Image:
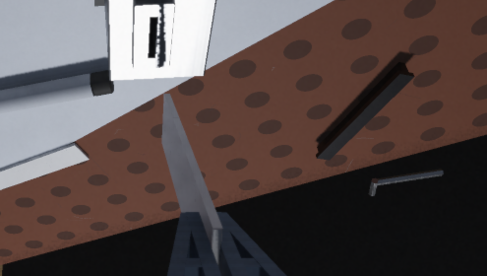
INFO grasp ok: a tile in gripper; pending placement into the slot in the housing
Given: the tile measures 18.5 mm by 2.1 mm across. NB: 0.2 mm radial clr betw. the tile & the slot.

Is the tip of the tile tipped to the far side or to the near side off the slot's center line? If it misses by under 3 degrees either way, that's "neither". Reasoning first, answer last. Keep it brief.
If it were straight, the tile would be seen about 52° from end-on
It's seen about 20° from end-on
Its back end leans 52 - 20 = 32° to the near side, so its tip points to the far side
Answer: far side
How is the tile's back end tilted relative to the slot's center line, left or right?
right
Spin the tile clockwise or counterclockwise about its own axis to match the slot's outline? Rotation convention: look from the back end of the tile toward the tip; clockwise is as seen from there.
counterclockwise
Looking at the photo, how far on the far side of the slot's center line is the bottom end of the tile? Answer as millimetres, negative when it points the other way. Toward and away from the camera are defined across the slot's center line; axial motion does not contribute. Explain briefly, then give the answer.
Tip at [165, 118], slot at [152, 38]
Gap along the axis ≈ 13.7 mm
Pushed straight in, it lands at [162, 89]
Its miss has a component of 51.5 px to the far side
Scale that way ≈ 1.94 px/mm
Offset = 51.5 / 1.94 = 26.5 mm
Answer: 26.5
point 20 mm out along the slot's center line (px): [158, 83]
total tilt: 32 degrees
